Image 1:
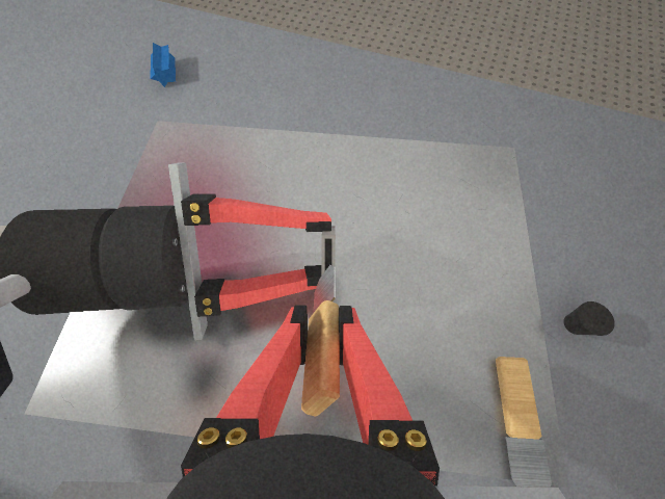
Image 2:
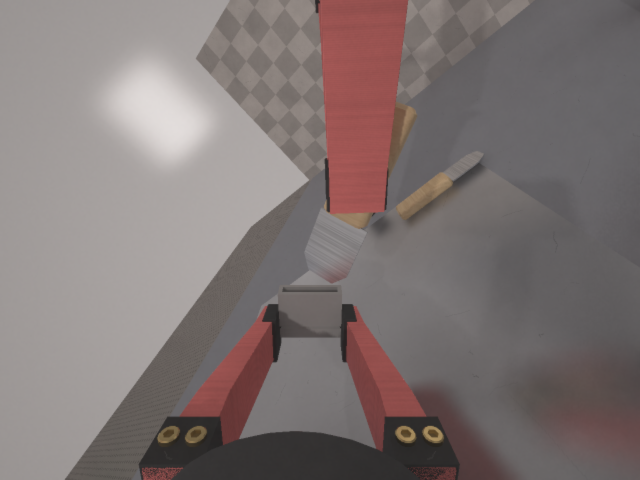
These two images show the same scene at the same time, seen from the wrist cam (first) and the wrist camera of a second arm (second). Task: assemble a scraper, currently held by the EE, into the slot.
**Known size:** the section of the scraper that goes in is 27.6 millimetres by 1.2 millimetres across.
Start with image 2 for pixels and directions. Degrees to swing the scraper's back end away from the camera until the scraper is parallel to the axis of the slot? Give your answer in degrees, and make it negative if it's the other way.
+1
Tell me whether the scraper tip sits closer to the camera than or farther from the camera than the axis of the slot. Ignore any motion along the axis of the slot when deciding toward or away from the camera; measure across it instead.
closer
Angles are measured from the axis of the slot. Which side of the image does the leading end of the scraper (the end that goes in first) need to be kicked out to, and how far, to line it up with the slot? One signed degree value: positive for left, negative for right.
-20°
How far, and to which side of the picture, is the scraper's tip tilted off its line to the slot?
20° to the left
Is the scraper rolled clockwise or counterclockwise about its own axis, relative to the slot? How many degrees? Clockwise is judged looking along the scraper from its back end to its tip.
29 deg clockwise
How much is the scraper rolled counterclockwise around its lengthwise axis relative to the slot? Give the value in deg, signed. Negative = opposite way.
-29
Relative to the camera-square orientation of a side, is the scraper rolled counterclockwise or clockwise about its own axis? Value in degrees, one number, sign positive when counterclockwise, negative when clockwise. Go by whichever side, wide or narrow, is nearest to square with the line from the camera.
-18
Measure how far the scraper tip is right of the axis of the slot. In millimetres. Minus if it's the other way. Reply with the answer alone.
+5.6
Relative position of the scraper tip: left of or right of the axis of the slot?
right
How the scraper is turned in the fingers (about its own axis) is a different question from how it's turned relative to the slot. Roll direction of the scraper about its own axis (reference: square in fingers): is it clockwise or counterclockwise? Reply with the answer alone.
clockwise
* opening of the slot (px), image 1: [328, 259]
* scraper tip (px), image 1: [325, 272]
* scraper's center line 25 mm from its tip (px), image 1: [324, 298]
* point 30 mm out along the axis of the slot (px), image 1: [327, 275]
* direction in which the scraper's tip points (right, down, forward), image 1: [0.01, -0.62, 0.79]
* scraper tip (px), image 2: [320, 276]
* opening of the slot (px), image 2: [310, 289]
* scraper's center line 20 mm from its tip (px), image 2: [333, 245]
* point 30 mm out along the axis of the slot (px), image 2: [309, 241]
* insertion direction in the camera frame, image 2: [0.00, 0.92, 0.40]
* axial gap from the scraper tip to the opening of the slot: 10.1 mm
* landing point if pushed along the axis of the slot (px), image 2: [320, 291]
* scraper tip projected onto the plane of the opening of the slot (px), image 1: [325, 266]
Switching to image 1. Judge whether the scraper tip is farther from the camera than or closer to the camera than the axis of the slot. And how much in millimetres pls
5.8 mm farther
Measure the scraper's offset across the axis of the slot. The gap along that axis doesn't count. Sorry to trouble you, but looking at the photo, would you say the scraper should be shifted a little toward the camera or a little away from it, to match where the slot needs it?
toward
